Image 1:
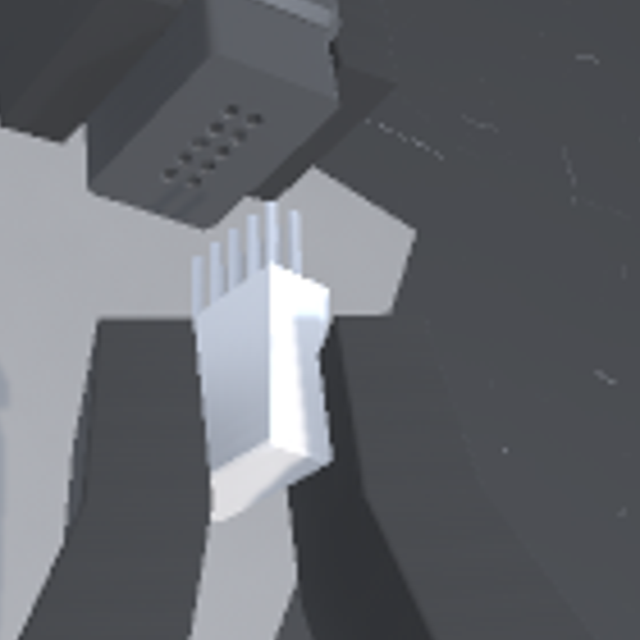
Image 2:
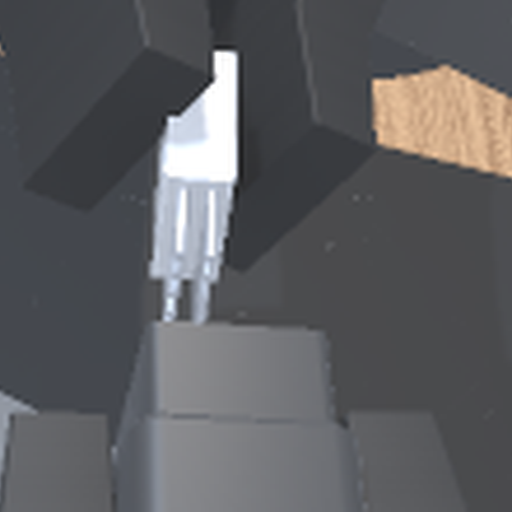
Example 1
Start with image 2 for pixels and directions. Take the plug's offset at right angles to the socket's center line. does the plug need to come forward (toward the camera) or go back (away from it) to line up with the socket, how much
back, 1.4 mm

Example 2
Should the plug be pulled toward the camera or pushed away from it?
pushed

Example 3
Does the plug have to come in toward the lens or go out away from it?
out

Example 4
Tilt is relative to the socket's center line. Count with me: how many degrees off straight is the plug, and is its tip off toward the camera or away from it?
3.2 degrees, toward the camera.

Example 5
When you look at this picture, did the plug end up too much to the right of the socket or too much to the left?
left

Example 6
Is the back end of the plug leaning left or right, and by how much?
Right, 4.1°

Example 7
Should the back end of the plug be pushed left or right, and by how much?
Left, 4.1°

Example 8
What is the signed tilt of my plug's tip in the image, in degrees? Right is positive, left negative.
-4.1°
